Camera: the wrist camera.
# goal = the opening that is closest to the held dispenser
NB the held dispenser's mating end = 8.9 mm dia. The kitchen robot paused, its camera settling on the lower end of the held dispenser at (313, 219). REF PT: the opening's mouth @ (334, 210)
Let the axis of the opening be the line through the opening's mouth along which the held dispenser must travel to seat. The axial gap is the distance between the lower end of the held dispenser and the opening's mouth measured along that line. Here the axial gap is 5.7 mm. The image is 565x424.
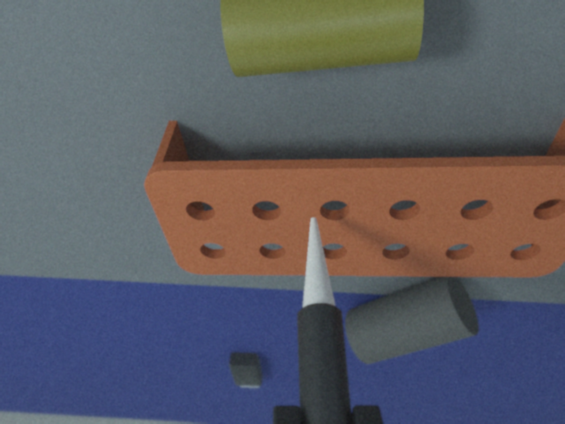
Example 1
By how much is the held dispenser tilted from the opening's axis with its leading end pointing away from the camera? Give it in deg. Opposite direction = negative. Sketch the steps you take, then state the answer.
Leading end at (313, 219)
50 mm back along its center line: (324, 389)
If it were straight, that would be at (312, 383)
The difference has a component of 7.3 px away from the camera
At about 1.55 px/mm, that's 7.3 / 1.55 = 4.7 mm
Its rear end leans asin(4.7 / 50) = 5° that way, so its leading end points toward the camera
=> -5
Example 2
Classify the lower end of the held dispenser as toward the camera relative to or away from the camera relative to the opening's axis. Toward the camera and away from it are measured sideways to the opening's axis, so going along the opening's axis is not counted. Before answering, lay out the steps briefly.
Leading end at (313, 219), opening at (334, 210)
Gap along the axis ≈ 5.7 mm
Pushed straight in, it lands at (313, 205)
Its miss has a component of 5.2 px toward the camera
Scale that way ≈ 2.11 px/mm
Offset = 5.2 / 2.11 = 2.5 mm
=> Toward
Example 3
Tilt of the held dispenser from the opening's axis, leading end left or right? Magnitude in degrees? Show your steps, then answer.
Leading end at (313, 219)
50 mm back along its center line: (324, 389)
If it were straight, that would be at (312, 383)
The difference has a component of 11.5 px right
At about 4.27 px/mm, that's 11.5 / 4.27 = 2.7 mm
Its rear end leans asin(2.7 / 50) = 3° that way, so its leading end points left
=> Left, 3°
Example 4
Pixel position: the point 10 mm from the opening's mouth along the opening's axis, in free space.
(335, 235)
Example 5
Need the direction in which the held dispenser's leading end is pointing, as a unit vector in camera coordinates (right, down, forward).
[-0.01, -0.81, 0.59]
